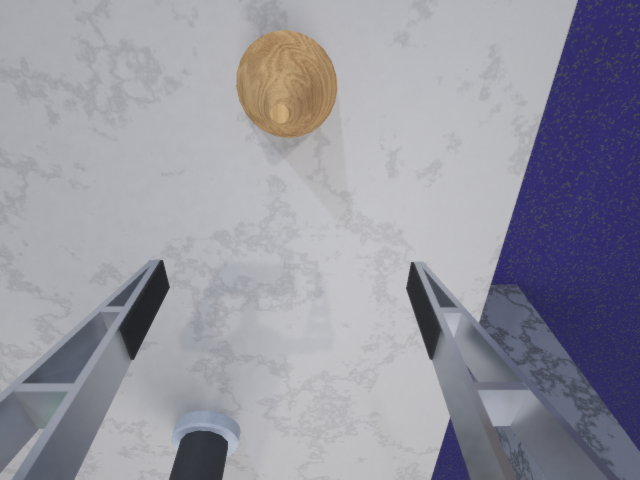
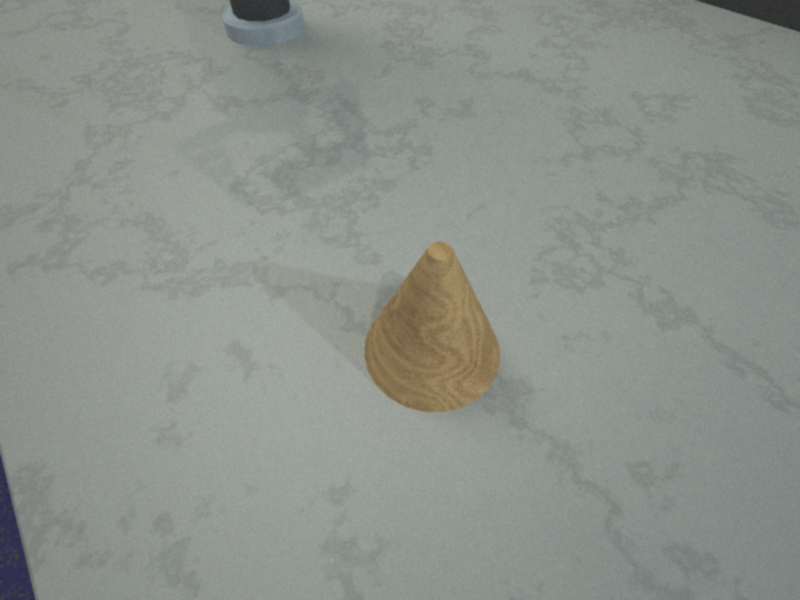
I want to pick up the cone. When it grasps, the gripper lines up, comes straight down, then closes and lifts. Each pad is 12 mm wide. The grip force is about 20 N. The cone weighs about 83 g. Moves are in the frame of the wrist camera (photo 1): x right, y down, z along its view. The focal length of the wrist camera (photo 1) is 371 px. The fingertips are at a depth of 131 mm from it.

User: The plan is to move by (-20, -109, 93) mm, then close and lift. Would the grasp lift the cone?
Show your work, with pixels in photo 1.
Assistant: Open fingertips: (196, 77) and (338, 80)
Their height above the table: 57 mm
Way in: clear.
The fingers overlap it by 12 mm from their tips.
They meet a corner or a slope.
That's too steep for friction to hold.
Answer: No
